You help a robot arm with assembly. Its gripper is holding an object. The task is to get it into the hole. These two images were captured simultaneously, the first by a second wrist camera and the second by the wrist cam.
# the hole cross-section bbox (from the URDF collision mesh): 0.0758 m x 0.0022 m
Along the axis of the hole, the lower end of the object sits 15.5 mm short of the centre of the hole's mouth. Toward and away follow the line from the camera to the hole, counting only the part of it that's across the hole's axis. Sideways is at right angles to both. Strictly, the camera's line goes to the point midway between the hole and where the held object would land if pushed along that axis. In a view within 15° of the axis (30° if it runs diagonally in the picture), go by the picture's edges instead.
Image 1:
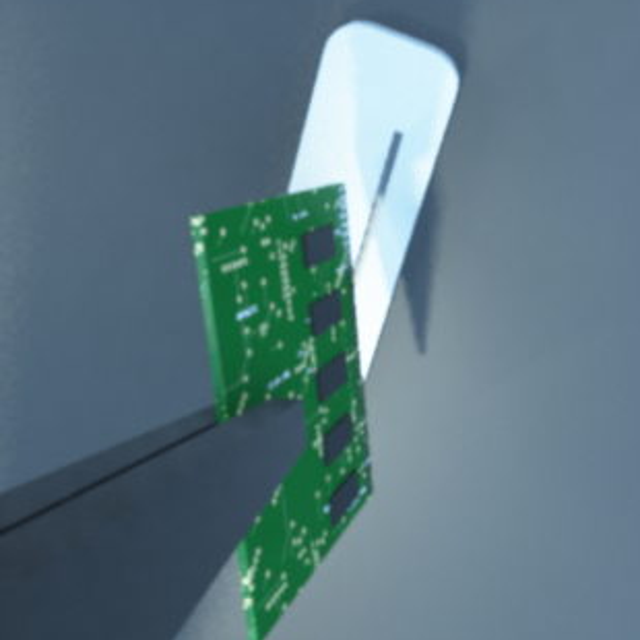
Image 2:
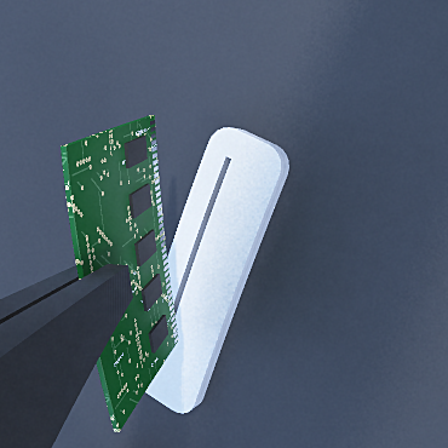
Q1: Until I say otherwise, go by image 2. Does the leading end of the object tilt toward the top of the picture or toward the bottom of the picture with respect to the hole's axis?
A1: Up

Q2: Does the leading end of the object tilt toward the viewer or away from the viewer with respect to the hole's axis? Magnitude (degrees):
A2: Away, 8 degrees

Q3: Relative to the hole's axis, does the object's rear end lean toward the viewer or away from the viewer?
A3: Toward

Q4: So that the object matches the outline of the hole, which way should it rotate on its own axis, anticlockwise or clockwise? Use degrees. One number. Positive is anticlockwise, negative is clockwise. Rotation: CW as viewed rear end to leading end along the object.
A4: -22

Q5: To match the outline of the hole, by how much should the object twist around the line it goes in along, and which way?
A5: Clockwise, 22°.

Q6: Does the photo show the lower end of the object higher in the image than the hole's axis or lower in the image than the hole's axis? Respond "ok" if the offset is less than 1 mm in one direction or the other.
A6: Higher
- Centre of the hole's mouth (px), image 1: (356, 275)
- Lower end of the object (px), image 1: (357, 344)
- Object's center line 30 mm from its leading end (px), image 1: (293, 394)
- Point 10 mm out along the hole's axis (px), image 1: (348, 293)
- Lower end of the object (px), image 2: (162, 234)
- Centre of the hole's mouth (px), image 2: (191, 260)
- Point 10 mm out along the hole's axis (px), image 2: (175, 265)
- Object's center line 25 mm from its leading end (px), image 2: (130, 263)
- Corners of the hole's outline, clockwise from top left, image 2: (224, 159), (230, 162), (164, 351), (159, 348)
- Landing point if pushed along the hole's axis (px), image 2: (187, 229)
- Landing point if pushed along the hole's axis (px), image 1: (367, 312)

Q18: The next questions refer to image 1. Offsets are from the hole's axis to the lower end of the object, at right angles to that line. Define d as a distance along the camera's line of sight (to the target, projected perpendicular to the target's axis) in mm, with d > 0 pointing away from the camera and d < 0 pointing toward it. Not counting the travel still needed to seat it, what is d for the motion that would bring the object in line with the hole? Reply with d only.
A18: -9.0

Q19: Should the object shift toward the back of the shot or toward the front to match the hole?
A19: Toward the front
